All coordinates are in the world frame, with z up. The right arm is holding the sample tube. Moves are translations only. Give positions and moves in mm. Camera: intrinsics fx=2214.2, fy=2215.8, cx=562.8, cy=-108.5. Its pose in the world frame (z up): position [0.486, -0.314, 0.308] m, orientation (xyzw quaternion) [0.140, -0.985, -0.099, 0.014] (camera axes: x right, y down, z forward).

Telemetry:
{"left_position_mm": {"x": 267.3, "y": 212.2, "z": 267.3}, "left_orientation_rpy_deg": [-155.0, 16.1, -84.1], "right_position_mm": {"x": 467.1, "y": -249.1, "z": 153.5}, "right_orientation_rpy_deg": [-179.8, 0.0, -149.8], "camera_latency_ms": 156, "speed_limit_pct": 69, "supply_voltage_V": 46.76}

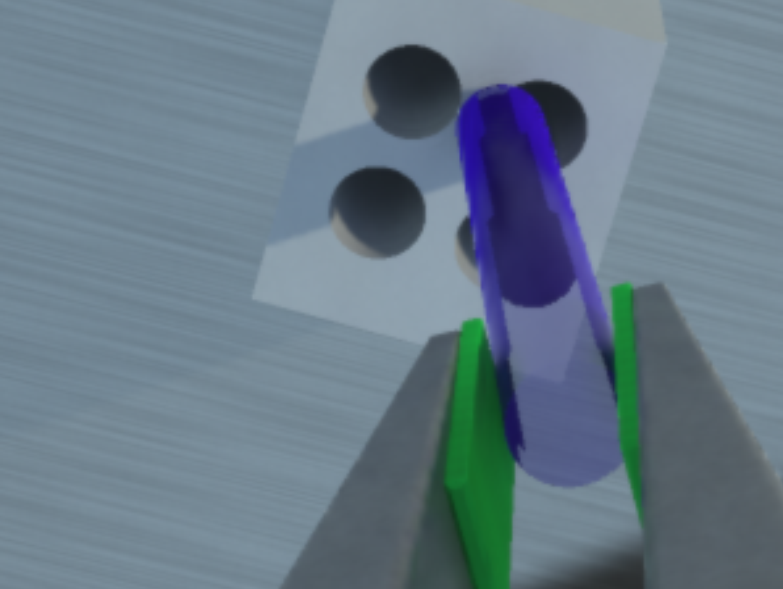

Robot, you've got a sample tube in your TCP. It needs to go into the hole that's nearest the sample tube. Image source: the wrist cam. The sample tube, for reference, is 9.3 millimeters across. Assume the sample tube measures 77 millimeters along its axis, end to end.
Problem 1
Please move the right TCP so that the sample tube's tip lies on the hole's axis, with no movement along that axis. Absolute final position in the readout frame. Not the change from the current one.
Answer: {"x": 463.2, "y": -249.8, "z": 153.5}

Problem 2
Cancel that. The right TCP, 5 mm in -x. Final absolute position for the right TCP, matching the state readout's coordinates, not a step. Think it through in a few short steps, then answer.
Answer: Now at {"x": 467.1, "y": -249.1, "z": 153.5}
Move by {"x": -5.0, "y": 0.0, "z": 0.0}
x: 467.1 - 5.0 = 462.1
y: -249.1 + 0.0 = -249.1
z: 153.5 + 0.0 = 153.5
=> {"x": 462.1, "y": -249.1, "z": 153.5}

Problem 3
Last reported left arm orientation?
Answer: [-155.0, 16.1, -84.1]
